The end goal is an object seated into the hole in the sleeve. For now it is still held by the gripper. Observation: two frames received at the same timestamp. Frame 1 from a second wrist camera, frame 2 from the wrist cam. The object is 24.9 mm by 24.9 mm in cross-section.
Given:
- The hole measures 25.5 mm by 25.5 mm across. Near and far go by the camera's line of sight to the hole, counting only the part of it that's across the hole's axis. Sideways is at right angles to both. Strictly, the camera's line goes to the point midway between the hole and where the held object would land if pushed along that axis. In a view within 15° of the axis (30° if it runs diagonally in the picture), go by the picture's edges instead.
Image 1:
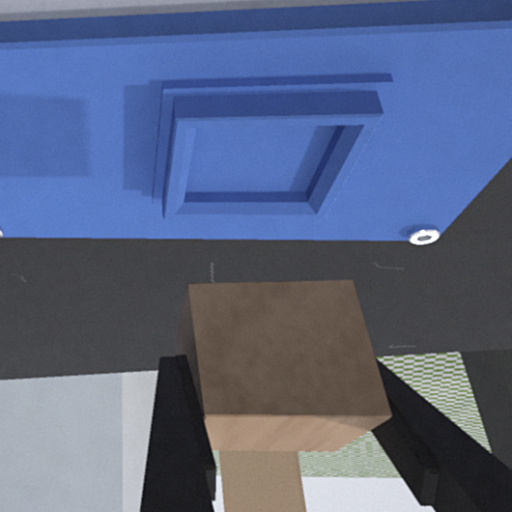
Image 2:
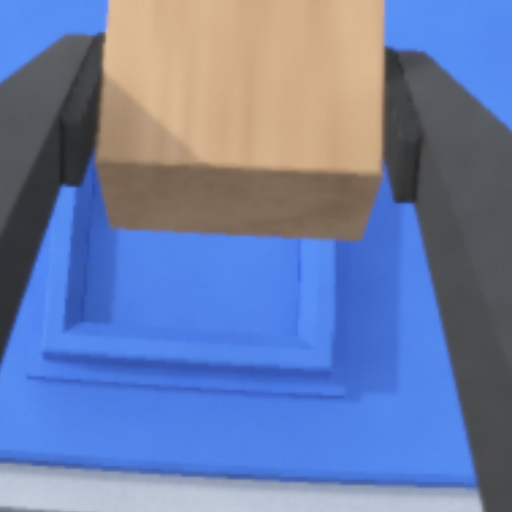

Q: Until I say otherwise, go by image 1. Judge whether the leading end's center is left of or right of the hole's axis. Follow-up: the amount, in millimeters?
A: 4 mm left

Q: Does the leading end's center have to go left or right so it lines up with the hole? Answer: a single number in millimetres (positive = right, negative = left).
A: 4

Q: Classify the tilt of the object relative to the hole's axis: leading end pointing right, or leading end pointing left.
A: Left

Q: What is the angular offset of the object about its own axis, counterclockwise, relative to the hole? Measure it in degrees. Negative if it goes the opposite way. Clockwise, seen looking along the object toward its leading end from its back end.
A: 0

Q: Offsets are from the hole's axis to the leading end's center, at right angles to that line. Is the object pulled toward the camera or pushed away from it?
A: pushed

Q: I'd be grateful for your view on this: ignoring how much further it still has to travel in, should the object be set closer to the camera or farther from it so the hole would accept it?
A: closer
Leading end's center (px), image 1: (253, 311)
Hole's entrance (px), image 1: (257, 175)
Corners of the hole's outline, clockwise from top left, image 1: (197, 134), (349, 132), (309, 210), (184, 209)
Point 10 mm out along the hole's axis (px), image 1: (264, 219)
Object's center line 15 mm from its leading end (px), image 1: (269, 397)
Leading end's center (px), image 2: (241, 119)
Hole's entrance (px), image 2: (196, 221)
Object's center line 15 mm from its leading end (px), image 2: (244, 61)
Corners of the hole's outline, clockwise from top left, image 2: (97, 114), (306, 128), (299, 332), (80, 318)
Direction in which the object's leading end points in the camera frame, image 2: [-0.01, 0.41, 0.91]
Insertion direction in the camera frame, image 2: [-0.05, 0.40, 0.91]
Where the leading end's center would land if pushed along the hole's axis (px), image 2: (226, 199)
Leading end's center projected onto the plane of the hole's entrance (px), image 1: (236, 184)
